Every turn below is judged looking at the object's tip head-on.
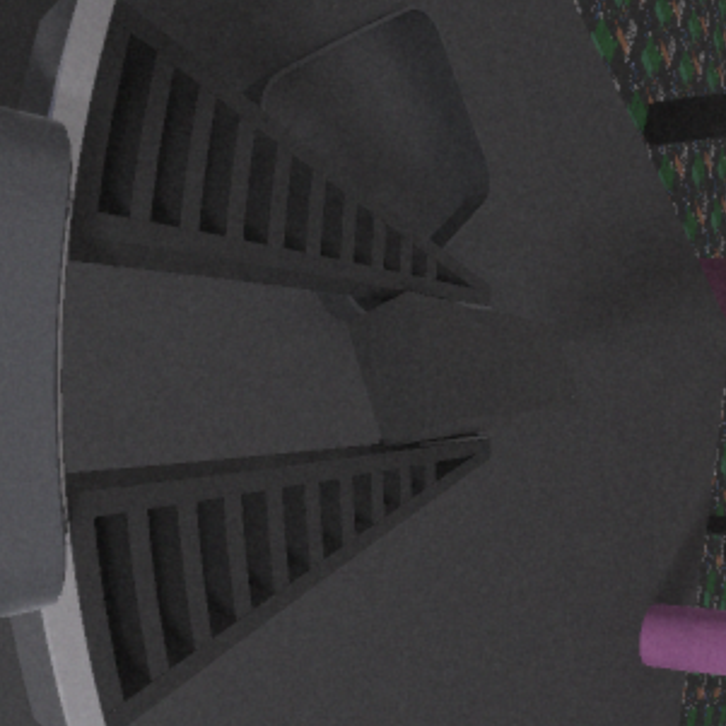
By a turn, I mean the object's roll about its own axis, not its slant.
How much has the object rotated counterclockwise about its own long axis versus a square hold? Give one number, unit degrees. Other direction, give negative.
-21
